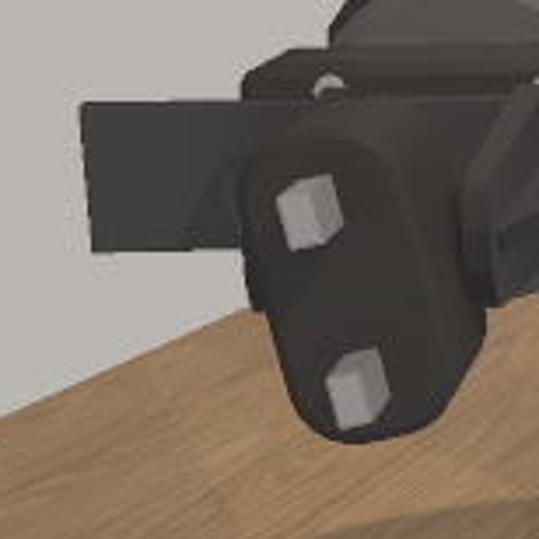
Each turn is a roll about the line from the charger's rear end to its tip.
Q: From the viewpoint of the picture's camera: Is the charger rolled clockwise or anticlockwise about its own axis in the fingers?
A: anticlockwise
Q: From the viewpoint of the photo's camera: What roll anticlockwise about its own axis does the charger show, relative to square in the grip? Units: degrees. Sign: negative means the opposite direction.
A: 11
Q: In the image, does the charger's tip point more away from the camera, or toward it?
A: toward
